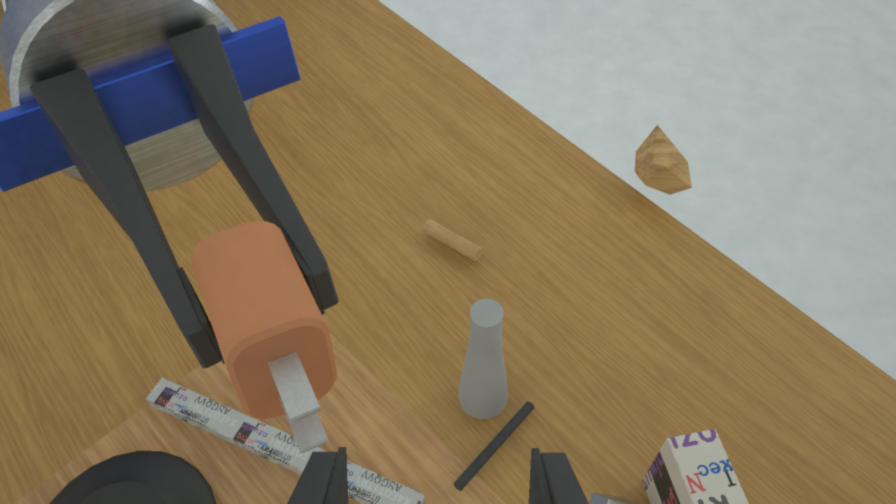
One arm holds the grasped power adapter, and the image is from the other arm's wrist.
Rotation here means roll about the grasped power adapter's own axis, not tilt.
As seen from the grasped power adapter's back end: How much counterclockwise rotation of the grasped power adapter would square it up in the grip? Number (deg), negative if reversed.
-4

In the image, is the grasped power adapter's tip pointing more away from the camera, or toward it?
Toward

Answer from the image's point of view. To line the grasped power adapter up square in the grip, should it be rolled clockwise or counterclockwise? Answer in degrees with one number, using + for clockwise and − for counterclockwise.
-4
